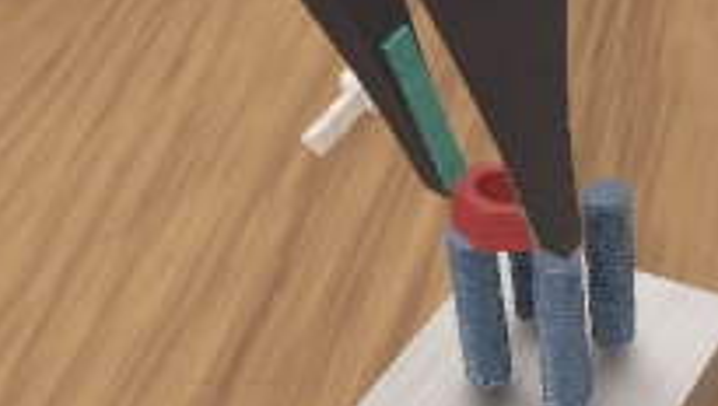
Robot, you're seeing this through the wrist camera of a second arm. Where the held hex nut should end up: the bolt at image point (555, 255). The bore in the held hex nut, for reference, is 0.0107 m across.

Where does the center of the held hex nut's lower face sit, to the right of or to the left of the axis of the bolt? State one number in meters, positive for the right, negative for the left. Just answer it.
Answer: -0.0091
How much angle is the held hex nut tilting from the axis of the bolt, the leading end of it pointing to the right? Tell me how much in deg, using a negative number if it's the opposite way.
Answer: -8
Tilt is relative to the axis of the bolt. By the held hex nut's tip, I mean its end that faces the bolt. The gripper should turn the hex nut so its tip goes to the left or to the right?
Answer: So the tip goes to the right.
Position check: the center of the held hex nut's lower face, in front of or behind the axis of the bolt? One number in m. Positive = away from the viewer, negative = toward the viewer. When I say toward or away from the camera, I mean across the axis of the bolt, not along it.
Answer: -0.0027
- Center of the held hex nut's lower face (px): [502, 227]
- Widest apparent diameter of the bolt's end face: 51 px
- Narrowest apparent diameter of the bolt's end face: 33 px
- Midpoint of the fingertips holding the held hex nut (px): [504, 217]
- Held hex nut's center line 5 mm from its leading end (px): [503, 203]
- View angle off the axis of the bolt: 50°
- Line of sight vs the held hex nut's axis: 55°
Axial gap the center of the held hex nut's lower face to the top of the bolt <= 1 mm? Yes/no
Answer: No
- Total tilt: 9°
